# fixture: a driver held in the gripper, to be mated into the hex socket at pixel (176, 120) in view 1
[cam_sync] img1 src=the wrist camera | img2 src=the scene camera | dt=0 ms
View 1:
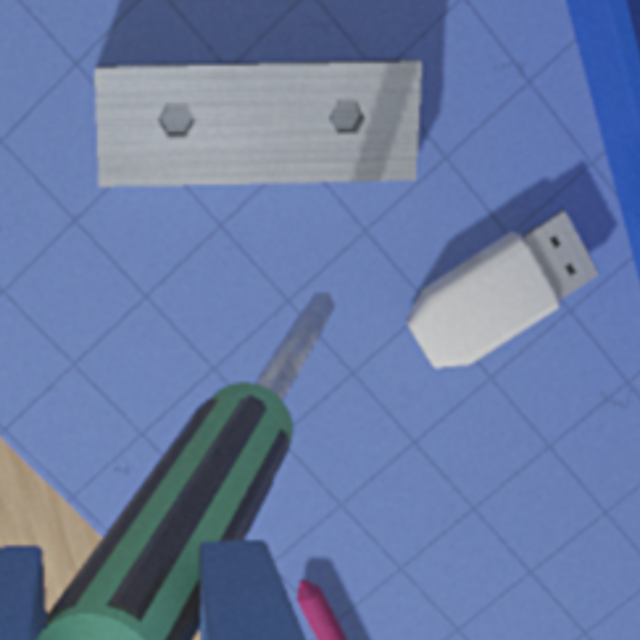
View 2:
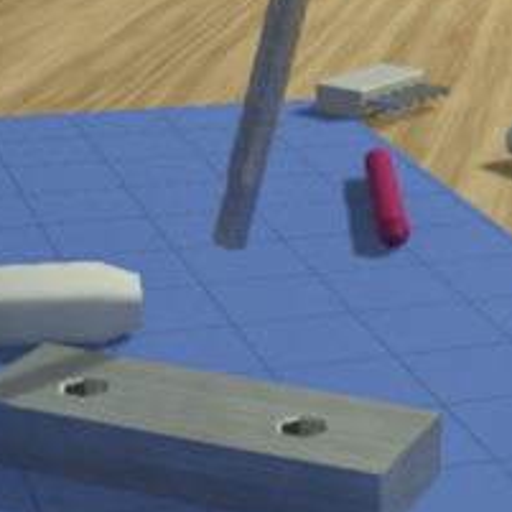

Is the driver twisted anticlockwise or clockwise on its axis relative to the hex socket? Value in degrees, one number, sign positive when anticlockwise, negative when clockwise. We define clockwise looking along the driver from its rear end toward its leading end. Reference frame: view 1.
0

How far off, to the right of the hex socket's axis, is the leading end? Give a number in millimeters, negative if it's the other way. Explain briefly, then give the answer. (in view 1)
Leading end at (322, 304), hex socket at (176, 120)
Gap along the axis ≈ 10.7 mm
Pushed straight in, it lands at (316, 292)
Its miss has a component of 142.4 px to the right
Scale that way ≈ 5.48 px/mm
Offset = 142.4 / 5.48 = 26.0 mm
So: 26.0

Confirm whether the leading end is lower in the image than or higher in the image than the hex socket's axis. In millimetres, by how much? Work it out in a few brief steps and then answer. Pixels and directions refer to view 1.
Leading end at (322, 304), hex socket at (176, 120)
Gap along the axis ≈ 10.7 mm
Pushed straight in, it lands at (316, 292)
Its miss has a component of 172.4 px toward the bottom of the picture
Scale that way ≈ 5.66 px/mm
Offset = 172.4 / 5.66 = 30.5 mm
So: 30.5 mm lower

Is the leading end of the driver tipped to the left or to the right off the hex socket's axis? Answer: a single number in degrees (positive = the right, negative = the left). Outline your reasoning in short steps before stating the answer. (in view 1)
Leading end at (322, 304)
50 mm back along its center line: (271, 386)
If it were straight, that would be at (358, 376)
The difference has a component of 84.9 px to the left
At about 6.66 px/mm, that's 84.9 / 6.66 = 12.7 mm
Its rear end leans asin(12.7 / 50) = 15° that way, so its leading end points to the right
So: 15

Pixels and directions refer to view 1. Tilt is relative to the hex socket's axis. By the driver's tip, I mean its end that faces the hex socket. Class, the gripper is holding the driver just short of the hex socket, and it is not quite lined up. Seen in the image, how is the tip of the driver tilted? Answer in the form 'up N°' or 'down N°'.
up 2°
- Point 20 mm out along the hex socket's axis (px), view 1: (179, 132)
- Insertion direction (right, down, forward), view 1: [-0.02, -0.42, 0.91]
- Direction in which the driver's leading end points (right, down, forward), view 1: [0.24, -0.45, 0.86]
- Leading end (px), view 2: (227, 243)
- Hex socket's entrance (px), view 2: (301, 426)
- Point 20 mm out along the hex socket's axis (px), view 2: (301, 271)
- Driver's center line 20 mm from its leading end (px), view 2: (261, 110)
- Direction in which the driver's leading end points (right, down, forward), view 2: [-0.29, 0.85, 0.43]
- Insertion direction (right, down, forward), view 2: [-0.04, 0.91, 0.40]
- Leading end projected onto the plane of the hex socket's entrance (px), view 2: (229, 316)

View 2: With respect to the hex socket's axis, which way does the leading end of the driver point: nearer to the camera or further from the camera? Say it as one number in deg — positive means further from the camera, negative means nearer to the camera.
5

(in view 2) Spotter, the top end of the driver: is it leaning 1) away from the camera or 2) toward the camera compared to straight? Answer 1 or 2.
2

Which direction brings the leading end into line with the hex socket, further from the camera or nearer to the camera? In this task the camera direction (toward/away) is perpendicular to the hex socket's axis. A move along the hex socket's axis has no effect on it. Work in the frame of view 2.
Nearer

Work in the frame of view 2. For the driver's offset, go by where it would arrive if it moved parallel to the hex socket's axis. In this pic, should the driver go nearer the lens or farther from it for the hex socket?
Nearer
